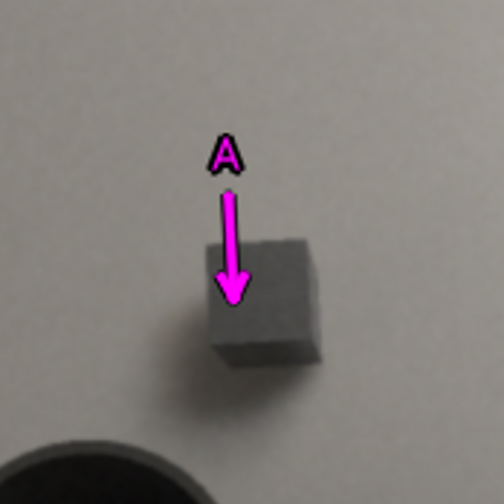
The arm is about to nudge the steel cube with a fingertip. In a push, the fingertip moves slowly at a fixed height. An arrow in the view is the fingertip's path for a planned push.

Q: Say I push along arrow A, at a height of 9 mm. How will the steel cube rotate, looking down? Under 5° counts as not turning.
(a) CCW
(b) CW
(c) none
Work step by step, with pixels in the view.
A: The push goes from (228, 195) to (233, 298).
In the view, it goes mostly down.
The center of mass is at (266, 307). Projected to the push's height, it's at (270, 314).
The push's line passes left of the center of mass.
Pushing down, left of the center of mass, turns it counterclockwise.
Answer: a
